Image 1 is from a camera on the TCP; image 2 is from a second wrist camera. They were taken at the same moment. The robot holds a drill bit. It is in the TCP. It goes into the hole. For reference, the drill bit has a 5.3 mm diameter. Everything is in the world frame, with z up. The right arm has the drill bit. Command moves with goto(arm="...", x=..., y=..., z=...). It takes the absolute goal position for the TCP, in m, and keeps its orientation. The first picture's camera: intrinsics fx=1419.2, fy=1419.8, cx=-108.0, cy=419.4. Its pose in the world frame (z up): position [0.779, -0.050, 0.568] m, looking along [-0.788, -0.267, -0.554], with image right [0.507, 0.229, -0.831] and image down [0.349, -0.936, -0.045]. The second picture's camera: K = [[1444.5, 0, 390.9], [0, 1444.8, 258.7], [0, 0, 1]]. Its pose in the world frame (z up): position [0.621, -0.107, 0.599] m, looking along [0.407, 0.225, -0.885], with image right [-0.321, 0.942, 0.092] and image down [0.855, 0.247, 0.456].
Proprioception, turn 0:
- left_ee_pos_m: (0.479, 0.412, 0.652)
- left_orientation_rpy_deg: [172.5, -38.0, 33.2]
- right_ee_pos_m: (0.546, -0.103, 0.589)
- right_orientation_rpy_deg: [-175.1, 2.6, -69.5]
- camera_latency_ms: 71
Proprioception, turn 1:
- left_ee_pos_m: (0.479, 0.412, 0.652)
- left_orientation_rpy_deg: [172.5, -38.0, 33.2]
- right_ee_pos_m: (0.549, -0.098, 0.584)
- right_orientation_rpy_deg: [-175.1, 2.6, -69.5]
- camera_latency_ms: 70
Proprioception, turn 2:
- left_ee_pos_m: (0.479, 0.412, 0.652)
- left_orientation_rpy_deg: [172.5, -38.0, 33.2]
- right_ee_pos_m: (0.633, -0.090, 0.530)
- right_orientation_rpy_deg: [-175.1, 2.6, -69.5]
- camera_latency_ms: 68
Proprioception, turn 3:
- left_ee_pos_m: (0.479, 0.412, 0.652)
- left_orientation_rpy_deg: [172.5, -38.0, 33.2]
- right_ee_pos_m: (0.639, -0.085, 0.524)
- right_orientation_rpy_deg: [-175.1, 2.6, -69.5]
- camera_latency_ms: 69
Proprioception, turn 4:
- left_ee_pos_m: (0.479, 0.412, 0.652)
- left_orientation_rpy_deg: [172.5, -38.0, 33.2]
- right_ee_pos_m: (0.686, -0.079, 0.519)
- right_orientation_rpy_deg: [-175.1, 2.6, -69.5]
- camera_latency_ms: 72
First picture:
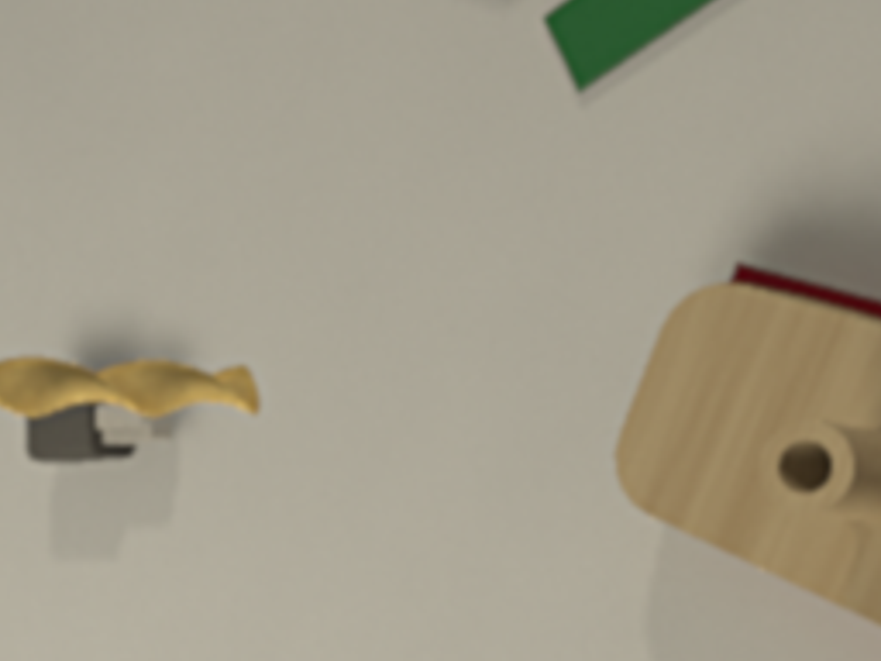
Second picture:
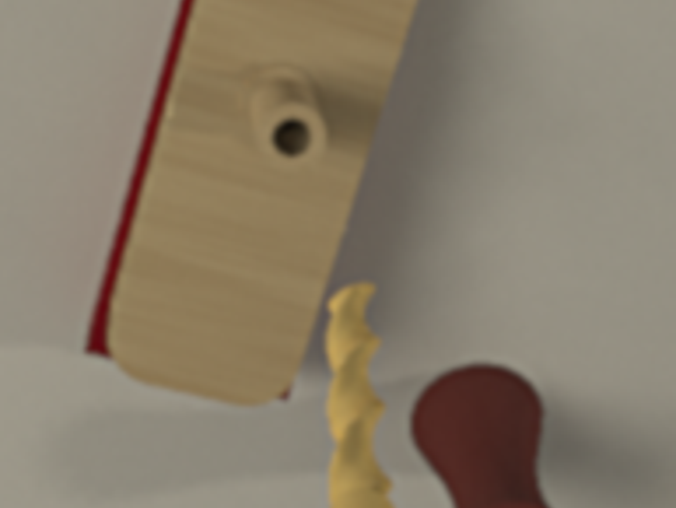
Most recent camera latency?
72 ms
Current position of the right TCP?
(0.686, -0.079, 0.519)
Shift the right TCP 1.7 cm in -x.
goto(arm="right", x=0.669, y=-0.079, z=0.519)
